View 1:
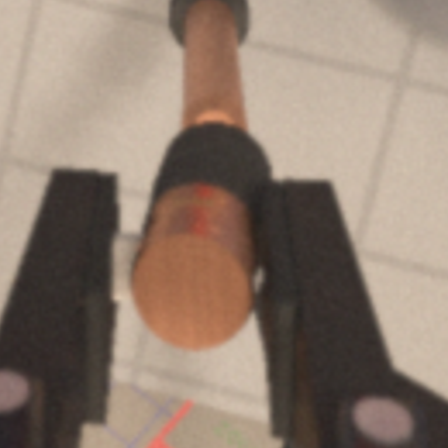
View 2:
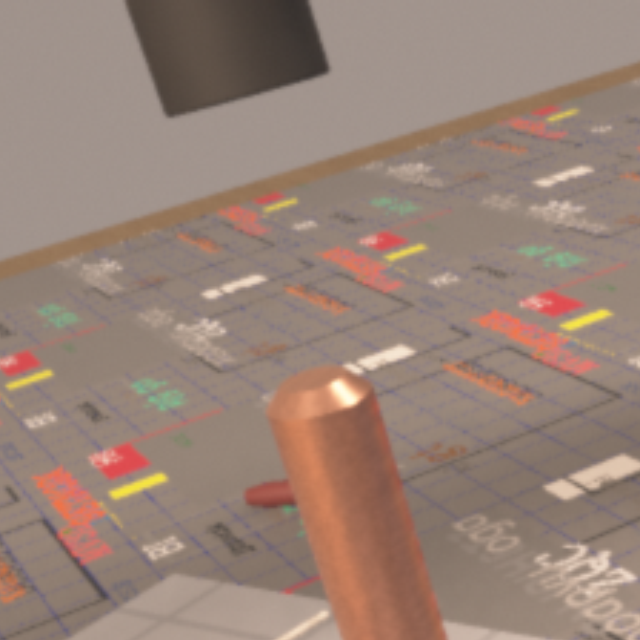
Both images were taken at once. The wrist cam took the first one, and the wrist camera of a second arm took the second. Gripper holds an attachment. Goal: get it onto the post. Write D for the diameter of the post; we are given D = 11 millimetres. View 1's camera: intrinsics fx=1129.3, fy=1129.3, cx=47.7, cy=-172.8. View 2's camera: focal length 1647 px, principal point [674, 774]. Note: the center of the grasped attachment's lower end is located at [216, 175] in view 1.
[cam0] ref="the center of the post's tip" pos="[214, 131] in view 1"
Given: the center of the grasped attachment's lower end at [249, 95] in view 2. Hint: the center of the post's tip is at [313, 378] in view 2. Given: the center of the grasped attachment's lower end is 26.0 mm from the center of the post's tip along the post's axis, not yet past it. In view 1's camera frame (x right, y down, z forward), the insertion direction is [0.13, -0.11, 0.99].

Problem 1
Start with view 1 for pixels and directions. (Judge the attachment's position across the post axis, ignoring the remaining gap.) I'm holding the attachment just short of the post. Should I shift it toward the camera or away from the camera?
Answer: I should shift it away from the camera.
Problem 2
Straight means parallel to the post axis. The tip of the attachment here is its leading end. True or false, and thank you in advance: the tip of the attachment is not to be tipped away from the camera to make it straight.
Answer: True
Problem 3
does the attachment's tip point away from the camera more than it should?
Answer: yes
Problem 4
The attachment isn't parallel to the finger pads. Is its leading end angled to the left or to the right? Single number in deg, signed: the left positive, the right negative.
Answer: -5.4
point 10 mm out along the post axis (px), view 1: [215, 156]
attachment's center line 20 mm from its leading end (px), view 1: [204, 228]
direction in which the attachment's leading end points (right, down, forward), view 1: [0.22, -0.03, 0.97]
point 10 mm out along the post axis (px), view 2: [282, 279]
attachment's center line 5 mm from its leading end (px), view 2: [229, 38]
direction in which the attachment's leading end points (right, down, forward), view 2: [0.24, 0.87, 0.43]
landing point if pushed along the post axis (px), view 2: [331, 364]
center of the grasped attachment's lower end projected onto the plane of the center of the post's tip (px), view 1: [213, 109]
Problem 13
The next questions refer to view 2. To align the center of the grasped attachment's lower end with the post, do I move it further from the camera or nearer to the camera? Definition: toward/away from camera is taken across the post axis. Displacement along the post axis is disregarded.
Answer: nearer
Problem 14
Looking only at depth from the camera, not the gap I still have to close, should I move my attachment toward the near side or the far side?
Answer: Toward the near side.
